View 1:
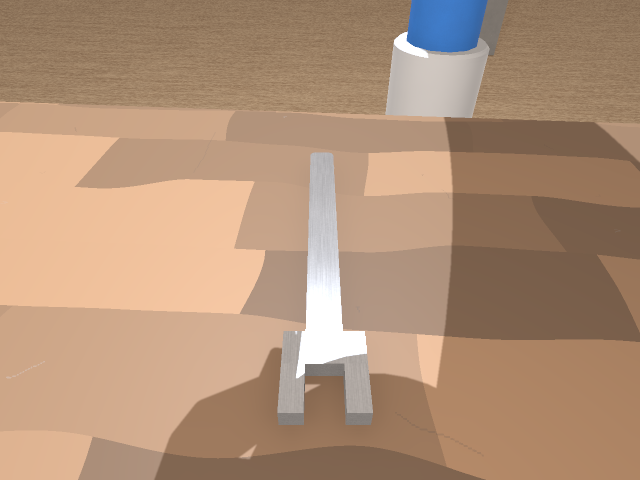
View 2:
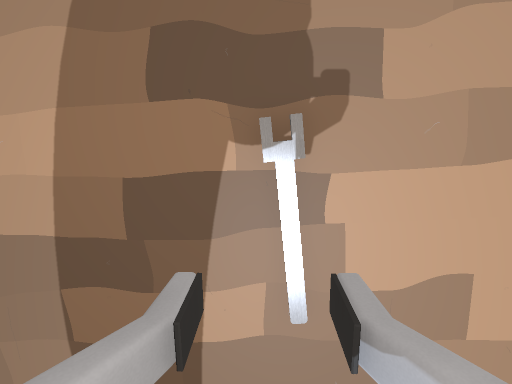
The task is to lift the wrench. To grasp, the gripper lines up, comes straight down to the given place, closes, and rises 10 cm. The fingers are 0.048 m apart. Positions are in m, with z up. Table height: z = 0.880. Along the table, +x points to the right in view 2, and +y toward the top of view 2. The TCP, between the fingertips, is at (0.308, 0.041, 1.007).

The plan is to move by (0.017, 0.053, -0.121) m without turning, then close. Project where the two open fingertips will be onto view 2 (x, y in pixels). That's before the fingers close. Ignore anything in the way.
(256, 140) and (322, 139)

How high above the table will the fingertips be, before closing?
0.005 m

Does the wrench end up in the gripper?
Yes.

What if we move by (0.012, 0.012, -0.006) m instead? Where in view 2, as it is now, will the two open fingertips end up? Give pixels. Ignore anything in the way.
(235, 254) and (359, 255)

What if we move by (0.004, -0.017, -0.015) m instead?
(219, 309) and (329, 310)

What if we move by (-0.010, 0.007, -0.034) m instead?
(197, 242) and (295, 242)

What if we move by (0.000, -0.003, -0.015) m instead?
(210, 278) and (321, 279)
